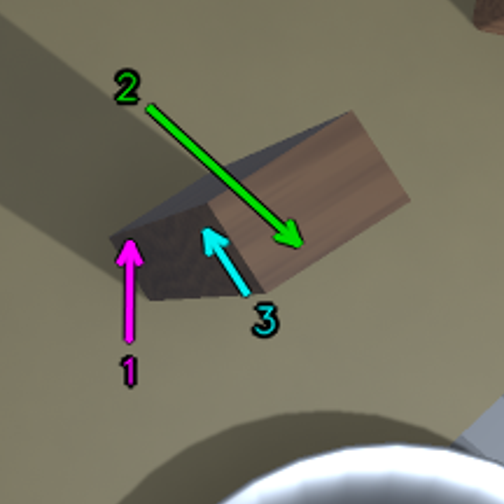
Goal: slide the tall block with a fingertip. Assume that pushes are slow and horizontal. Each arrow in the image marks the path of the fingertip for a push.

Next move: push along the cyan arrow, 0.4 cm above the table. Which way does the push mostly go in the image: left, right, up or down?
up

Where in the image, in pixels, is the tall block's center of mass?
(232, 222)

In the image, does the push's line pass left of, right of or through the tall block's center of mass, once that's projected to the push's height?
Right of it

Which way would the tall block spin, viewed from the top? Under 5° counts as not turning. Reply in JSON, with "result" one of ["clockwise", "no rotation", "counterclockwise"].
{"result": "counterclockwise"}
